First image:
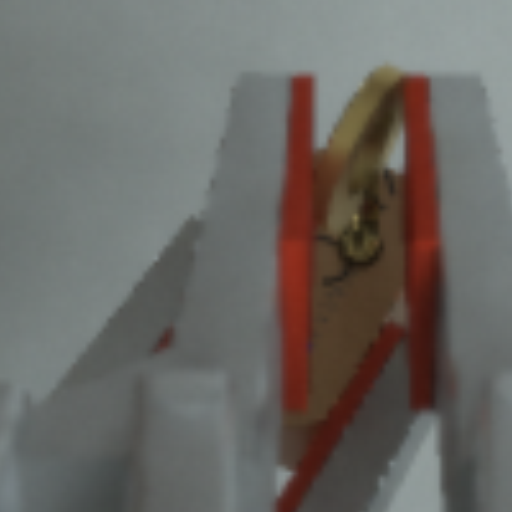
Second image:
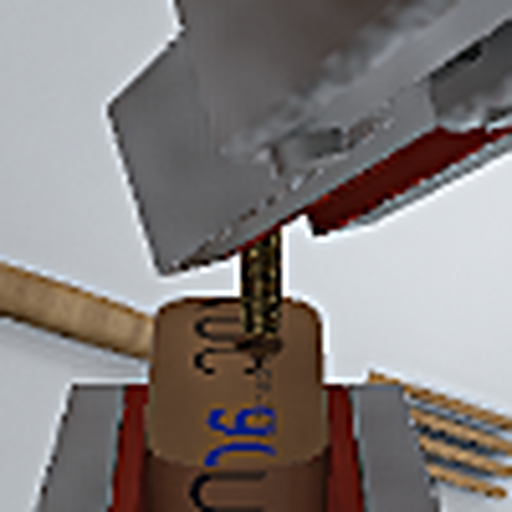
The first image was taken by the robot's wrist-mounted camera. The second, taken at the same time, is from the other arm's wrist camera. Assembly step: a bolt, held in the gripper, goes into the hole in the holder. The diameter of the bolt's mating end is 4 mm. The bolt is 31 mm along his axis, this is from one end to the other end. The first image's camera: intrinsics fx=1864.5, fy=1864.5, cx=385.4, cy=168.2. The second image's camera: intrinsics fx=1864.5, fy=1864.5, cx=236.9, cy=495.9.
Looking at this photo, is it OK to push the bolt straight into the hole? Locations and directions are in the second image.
Yes. It's lined up and straight, so slide it straight in.
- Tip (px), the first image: (360, 242)
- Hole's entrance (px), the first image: (359, 247)
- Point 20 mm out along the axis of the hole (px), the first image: (359, 165)
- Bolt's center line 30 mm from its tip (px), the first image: (360, 109)
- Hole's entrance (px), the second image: (258, 344)
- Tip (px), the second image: (260, 328)
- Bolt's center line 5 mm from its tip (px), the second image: (261, 283)
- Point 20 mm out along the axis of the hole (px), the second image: (260, 156)
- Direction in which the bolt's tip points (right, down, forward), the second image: [0.00, 0.82, 0.57]
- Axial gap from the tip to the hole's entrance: 1.9 mm
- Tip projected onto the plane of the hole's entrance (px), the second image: (260, 345)
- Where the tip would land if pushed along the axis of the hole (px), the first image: (360, 249)
